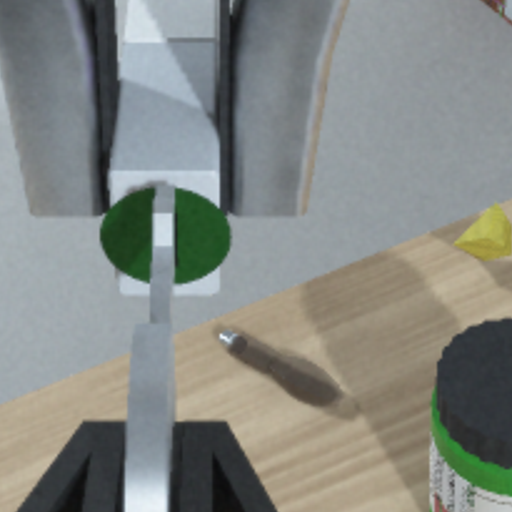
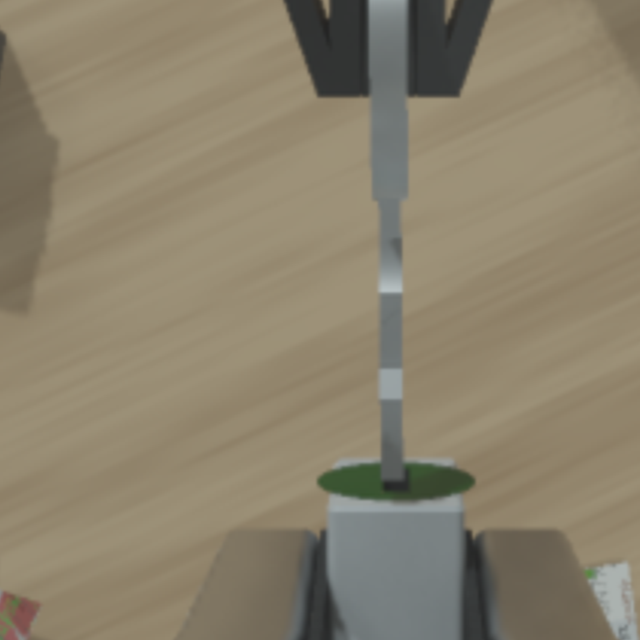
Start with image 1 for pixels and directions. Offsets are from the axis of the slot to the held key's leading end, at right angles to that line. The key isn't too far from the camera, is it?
No, it isn't.
